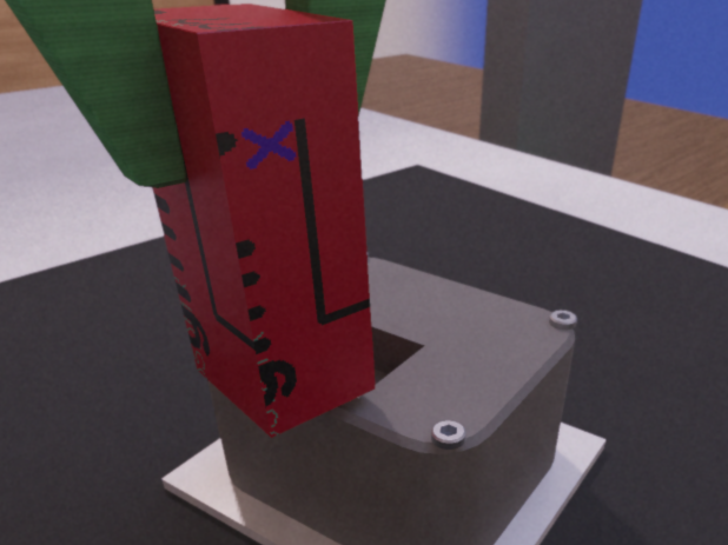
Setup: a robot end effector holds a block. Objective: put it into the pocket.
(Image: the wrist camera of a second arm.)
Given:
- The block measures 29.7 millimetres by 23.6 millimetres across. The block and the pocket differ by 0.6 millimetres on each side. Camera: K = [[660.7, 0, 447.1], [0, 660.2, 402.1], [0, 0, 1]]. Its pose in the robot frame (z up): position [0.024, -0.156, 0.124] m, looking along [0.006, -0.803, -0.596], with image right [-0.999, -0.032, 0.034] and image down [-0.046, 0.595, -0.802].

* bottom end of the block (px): [285, 380]
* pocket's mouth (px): [338, 348]
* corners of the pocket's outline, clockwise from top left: [248, 352], [321, 308], [425, 345], [358, 398]
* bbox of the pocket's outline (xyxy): [248, 308, 425, 398]
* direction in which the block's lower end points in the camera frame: [-0.01, 0.81, 0.59]
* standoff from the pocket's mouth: 3 mm
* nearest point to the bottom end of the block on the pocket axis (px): [337, 339]
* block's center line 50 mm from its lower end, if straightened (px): [249, 121]
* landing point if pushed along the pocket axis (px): [286, 390]
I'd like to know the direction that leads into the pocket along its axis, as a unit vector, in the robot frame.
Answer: [0.00, 0.00, -1.00]
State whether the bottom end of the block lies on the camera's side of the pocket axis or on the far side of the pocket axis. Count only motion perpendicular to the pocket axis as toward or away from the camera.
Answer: camera's side
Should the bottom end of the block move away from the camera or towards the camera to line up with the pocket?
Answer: away
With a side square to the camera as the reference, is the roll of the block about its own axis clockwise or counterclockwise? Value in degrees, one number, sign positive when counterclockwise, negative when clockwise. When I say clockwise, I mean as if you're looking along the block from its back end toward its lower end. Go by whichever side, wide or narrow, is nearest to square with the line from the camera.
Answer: 26
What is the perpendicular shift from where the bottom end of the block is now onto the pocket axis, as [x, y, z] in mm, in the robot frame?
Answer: [-7.9, -16.9, 0.0]
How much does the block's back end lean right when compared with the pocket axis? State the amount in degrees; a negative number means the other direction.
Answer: -1
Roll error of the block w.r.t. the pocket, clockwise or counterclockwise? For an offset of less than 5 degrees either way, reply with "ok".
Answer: clockwise
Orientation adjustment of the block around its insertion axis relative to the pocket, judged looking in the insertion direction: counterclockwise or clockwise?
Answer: counterclockwise
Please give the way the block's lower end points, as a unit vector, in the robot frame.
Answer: [-0.02, 0.01, -1.00]
